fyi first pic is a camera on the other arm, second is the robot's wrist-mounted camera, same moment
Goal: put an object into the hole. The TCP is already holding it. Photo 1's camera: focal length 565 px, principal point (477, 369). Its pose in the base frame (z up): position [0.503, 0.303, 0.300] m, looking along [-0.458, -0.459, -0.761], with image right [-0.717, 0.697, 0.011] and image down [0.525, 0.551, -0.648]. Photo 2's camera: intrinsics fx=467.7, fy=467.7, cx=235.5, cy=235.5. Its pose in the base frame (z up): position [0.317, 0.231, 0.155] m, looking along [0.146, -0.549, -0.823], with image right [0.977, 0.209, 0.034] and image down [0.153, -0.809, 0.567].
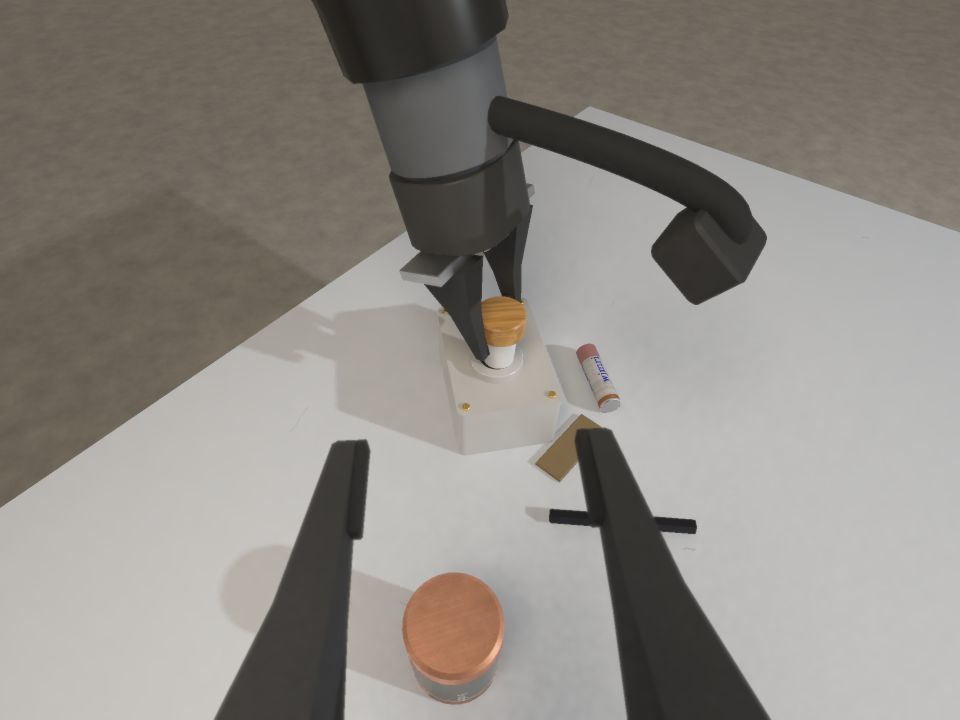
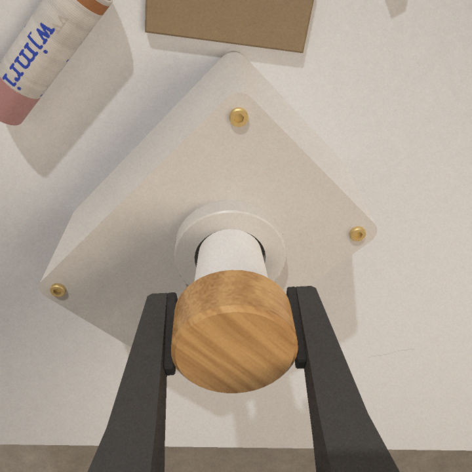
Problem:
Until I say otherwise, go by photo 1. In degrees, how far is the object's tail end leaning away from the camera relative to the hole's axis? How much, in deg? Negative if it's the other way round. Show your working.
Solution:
Tip at (498, 357)
30 mm back along its center line: (500, 321)
If it were straight, that would be at (500, 321)
The difference has a component of 0.2 px toward the camera
At about 1.27 px/mm, that's 0.2 / 1.27 = 0.2 mm
Its tail end leans asin(0.2 / 30) = 0° that way
=> 0
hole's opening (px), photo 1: (496, 356)
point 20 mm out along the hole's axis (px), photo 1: (497, 333)
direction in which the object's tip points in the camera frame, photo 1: [-0.01, 0.64, 0.77]
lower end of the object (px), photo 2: (230, 255)
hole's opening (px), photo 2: (230, 259)
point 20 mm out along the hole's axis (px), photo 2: (232, 307)
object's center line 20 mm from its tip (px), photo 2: (232, 303)
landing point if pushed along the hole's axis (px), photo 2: (230, 254)
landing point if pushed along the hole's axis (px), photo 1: (498, 357)
